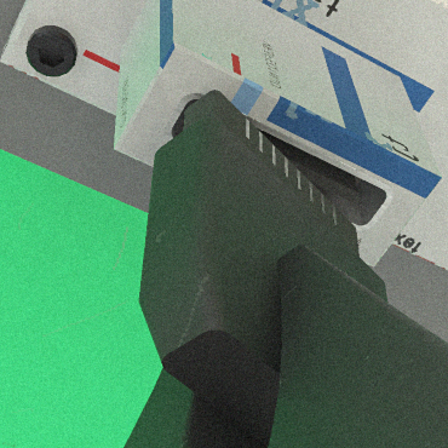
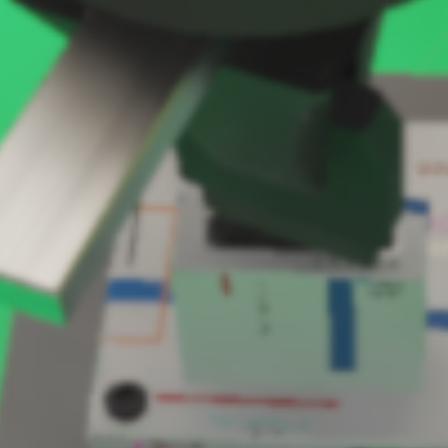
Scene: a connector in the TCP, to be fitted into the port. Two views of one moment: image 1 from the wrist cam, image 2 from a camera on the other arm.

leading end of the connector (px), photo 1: (274, 173)
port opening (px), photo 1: (282, 165)
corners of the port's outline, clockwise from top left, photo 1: (191, 95), (390, 192), (364, 228), (167, 136)
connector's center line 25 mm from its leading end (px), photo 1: (279, 325)
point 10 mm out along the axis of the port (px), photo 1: (290, 210)
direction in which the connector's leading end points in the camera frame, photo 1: [-0.02, -0.69, 0.72]
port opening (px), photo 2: (300, 232)
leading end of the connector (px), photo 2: (293, 226)
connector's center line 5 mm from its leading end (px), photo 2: (292, 208)
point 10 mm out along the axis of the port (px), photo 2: (298, 188)
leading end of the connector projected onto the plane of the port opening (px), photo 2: (293, 234)
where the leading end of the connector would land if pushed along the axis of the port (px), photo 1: (273, 164)
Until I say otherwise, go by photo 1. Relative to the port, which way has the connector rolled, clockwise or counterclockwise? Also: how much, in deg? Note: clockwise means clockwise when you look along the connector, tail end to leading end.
clockwise, 20°
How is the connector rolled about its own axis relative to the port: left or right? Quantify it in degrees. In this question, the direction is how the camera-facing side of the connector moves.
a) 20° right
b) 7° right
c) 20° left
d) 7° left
a
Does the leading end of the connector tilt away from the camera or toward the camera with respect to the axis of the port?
toward
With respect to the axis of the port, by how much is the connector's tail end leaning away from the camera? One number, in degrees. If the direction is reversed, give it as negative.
6
